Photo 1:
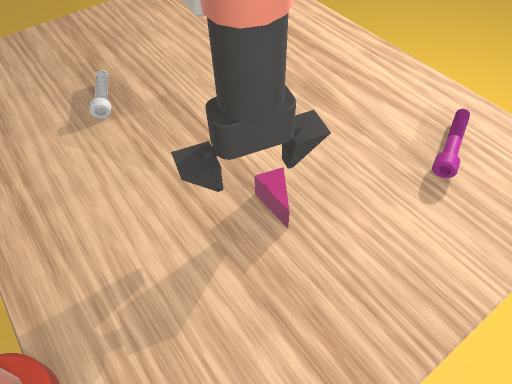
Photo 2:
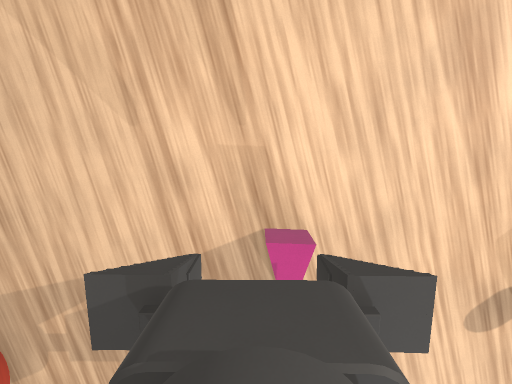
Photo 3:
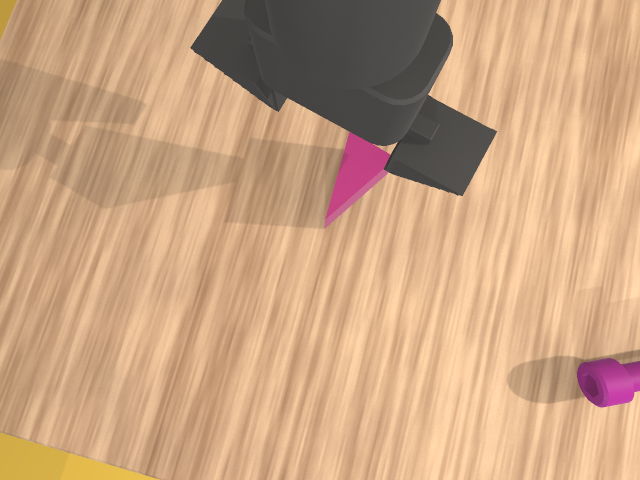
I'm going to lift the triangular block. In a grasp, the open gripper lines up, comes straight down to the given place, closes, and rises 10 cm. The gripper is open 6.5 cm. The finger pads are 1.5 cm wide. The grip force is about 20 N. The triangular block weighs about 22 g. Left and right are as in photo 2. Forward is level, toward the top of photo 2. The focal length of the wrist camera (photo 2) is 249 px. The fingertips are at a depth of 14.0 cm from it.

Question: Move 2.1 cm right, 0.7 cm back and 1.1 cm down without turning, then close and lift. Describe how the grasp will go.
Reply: A finger catches its edge, and pushes it aside.

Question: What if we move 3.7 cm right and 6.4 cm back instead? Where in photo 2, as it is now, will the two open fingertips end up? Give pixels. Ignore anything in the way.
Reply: [266, 367] and [375, 368]

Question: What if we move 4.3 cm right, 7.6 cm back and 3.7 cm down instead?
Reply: [272, 340] and [359, 340]
